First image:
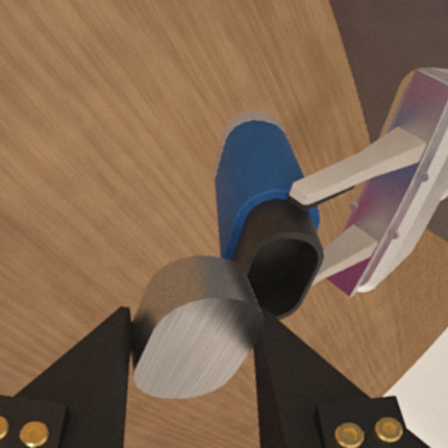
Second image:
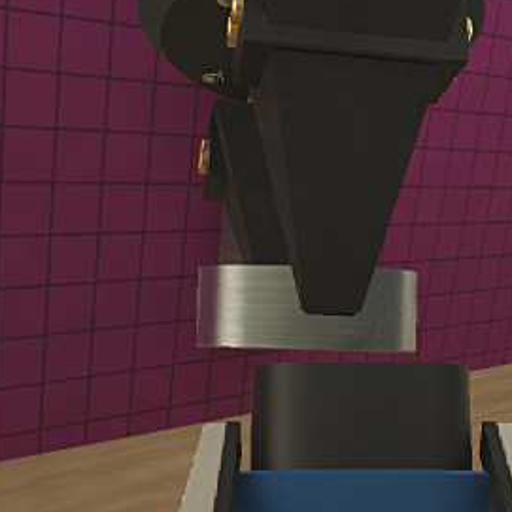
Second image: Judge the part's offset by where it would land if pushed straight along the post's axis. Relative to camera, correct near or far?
Near
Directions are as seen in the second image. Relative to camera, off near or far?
Far
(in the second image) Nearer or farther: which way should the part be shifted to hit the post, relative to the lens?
Nearer
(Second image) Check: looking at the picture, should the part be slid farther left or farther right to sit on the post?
Farther right
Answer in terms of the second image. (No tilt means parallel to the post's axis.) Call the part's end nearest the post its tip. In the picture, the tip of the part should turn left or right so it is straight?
right
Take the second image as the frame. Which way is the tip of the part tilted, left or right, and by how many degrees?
Left, 1.7 degrees
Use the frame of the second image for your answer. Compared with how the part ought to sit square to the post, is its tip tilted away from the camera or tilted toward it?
Away from the camera
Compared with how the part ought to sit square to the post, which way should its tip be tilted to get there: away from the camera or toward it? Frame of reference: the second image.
Toward it
